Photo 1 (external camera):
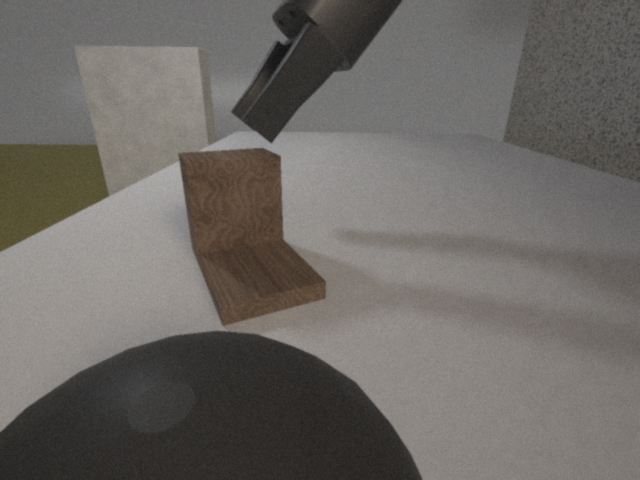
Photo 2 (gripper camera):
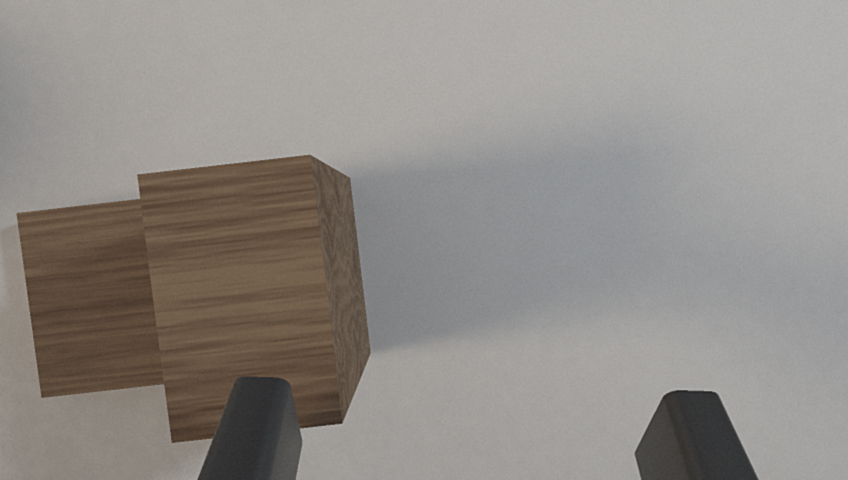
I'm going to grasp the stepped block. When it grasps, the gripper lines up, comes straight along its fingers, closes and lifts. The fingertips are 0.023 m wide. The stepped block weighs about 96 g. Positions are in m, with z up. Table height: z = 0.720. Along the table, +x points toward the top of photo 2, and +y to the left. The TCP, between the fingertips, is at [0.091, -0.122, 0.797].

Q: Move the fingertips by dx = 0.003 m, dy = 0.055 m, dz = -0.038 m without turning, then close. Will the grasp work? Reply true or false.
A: true
